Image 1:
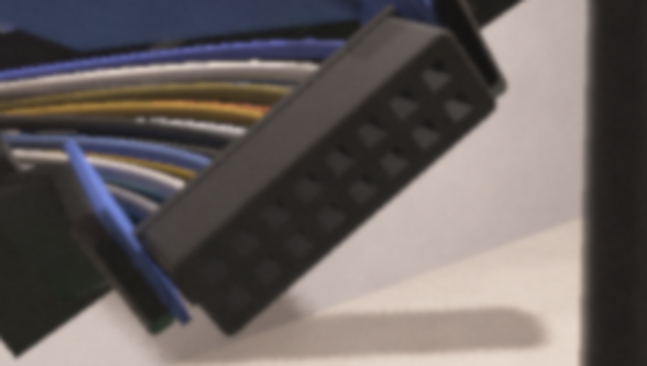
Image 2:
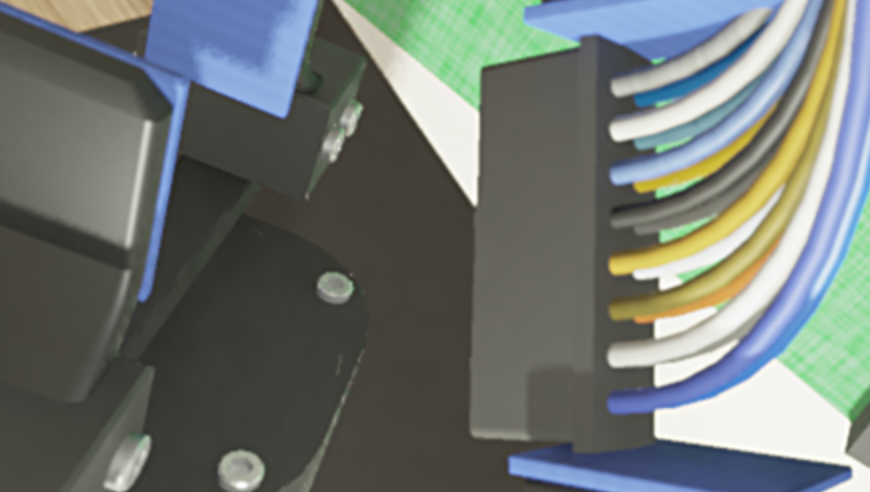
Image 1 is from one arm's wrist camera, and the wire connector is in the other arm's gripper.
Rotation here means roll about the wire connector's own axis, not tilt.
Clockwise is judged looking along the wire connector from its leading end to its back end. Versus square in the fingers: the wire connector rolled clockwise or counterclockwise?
counterclockwise

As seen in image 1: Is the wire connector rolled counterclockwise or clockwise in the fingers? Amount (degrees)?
counterclockwise, 5°

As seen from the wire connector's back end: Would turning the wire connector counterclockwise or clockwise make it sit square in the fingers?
counterclockwise

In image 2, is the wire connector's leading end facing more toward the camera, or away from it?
away

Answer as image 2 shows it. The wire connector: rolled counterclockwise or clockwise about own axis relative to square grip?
clockwise

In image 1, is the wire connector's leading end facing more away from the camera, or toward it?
toward
